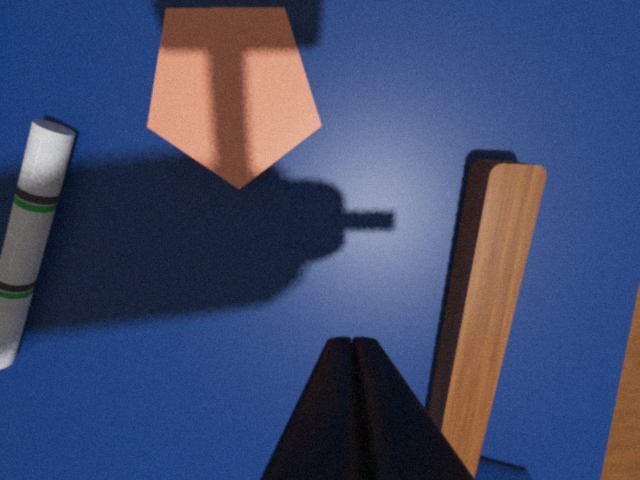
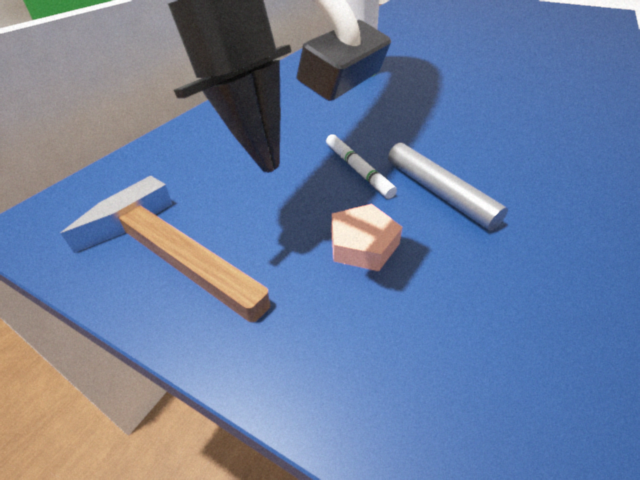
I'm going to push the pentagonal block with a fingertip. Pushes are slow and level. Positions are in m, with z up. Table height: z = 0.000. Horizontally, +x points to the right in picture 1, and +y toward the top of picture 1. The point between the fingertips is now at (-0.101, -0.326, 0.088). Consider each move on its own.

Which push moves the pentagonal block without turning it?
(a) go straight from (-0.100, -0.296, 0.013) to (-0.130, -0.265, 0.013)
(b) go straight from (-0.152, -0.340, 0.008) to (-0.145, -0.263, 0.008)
(a)

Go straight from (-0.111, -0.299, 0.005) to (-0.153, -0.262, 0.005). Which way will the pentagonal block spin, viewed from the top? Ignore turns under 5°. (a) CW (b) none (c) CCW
a

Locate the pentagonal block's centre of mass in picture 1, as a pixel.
(238, 98)

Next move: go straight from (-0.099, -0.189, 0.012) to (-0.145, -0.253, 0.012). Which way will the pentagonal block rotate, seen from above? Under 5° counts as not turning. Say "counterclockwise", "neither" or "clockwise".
neither

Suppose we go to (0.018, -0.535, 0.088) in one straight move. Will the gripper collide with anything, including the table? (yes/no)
no

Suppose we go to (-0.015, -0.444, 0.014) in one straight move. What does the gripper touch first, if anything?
The hammer
